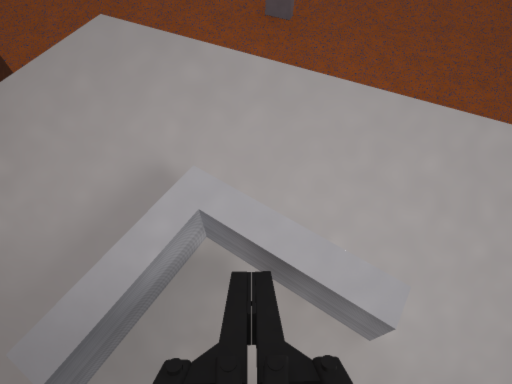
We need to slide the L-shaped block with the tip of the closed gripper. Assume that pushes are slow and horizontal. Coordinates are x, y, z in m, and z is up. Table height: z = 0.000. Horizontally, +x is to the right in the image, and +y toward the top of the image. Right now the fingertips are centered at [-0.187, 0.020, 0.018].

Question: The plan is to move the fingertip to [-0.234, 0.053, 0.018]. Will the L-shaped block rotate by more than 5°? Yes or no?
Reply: No
